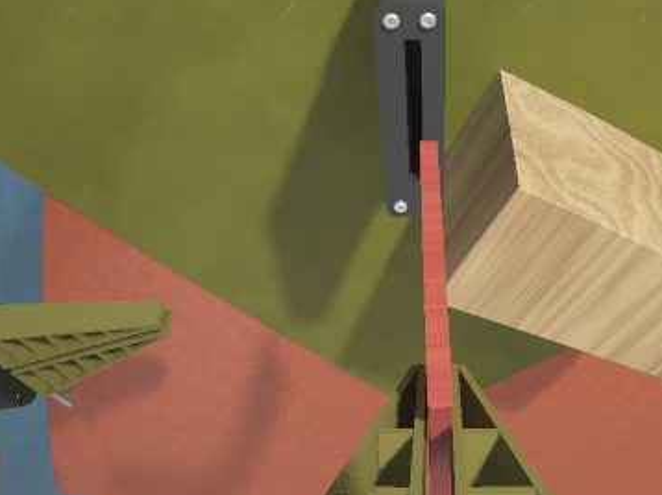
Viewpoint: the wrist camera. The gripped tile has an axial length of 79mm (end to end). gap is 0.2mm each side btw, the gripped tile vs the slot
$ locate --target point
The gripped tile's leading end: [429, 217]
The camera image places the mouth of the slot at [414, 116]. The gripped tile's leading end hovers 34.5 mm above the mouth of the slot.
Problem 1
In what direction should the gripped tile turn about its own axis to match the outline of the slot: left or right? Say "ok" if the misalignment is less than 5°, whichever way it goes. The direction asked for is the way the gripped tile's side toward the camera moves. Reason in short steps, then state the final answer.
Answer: Across its leading end, its midline runs from [421, 217] to [437, 217]
Matched to the slot, that would run from [421, 217] to [437, 217]
So it's rolled about 0°
Final answer: ok
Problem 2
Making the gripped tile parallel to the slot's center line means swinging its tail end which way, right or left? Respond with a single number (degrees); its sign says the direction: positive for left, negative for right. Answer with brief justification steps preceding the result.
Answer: Leading end at [429, 217]
50 mm back along its center line: [435, 360]
If it were straight, that would be at [427, 361]
The difference has a component of 8.0 px right
At about 4.34 px/mm, that's 8.0 / 4.34 = 1.8 mm
Its tail end leans asin(1.8 / 50) = 2° that way, so its leading end points left
Final answer: 2
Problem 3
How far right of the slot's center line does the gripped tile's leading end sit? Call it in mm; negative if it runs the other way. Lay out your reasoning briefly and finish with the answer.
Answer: Leading end at [429, 217], slot at [414, 116]
Gap along the axis ≈ 34.5 mm
Pushed straight in, it lands at [430, 148]
Its miss has a component of 17.1 px right
Scale that way ≈ 3.16 px/mm
Offset = 17.1 / 3.16 = 5.4 mm
Final answer: 5.4
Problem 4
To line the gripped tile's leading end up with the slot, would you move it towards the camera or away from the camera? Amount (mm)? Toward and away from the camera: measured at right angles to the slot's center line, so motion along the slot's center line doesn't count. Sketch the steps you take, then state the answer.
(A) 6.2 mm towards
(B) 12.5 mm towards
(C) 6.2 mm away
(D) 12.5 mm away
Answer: Leading end at [429, 217], slot at [414, 116]
Gap along the axis ≈ 34.5 mm
Pushed straight in, it lands at [430, 148]
Its miss has a component of 32.3 px away from the camera
Scale that way ≈ 2.59 px/mm
Offset = 32.3 / 2.59 = 12.5 mm
Final answer: B
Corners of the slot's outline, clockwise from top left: [404, 39], [421, 39], [423, 182], [409, 182]
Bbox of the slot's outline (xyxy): [404, 39, 423, 182]
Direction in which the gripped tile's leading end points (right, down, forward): [-0.04, -0.80, 0.60]
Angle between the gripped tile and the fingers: 29°
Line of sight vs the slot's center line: 32°
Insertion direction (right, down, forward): [0.00, -0.80, 0.60]
